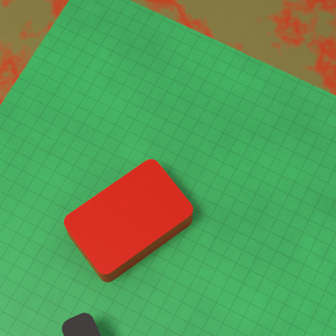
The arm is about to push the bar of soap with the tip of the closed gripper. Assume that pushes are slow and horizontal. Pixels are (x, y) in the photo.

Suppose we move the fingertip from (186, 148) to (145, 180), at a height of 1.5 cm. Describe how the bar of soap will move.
It slides, and turns counterclockwise by about 10° (seen from above).
